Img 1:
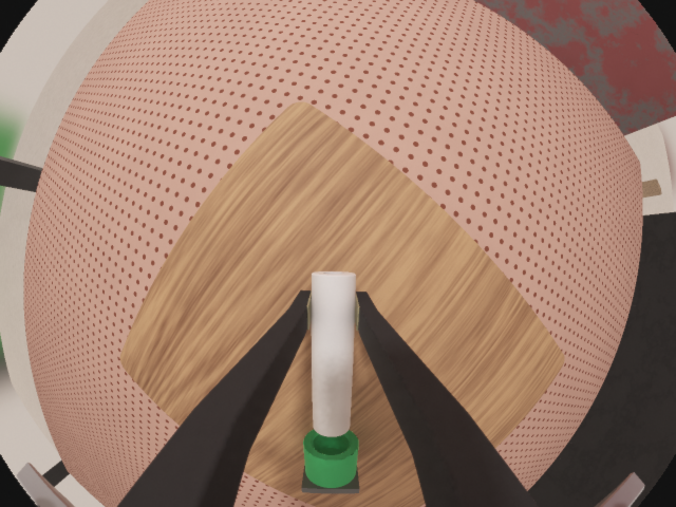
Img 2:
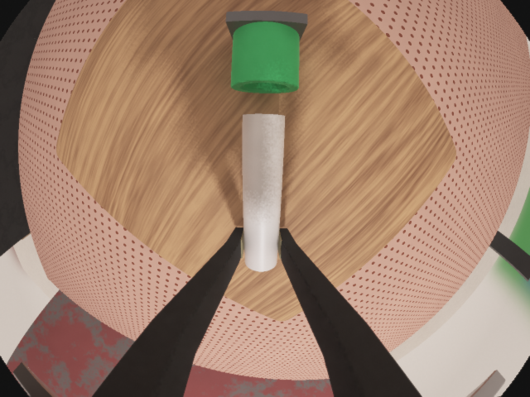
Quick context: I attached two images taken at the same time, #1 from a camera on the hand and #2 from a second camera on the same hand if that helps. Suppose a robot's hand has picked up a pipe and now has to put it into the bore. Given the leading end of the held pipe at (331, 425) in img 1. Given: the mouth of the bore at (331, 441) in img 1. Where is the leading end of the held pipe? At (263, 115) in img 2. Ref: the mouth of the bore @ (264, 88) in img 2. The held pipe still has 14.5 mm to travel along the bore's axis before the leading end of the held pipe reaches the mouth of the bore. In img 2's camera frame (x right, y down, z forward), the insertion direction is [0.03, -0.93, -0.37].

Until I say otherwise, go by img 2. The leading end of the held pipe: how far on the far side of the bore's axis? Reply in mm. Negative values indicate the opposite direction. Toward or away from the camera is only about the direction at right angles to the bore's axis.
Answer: 0.1
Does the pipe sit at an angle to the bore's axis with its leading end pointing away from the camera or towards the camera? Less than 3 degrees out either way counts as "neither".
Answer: neither
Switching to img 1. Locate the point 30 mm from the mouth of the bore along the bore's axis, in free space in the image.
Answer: (331, 405)
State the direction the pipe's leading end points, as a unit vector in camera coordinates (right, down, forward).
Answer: [-0.02, 1.00, 0.01]
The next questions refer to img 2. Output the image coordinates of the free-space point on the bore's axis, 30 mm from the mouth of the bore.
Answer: (263, 145)
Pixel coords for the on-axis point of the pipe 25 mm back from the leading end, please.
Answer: (262, 162)
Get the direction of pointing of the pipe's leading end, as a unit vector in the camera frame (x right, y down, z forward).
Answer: [0.02, -0.93, -0.37]
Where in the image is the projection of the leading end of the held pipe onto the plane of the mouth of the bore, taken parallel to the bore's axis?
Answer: (264, 88)
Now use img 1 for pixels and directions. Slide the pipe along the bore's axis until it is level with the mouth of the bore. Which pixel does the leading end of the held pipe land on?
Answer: (331, 441)
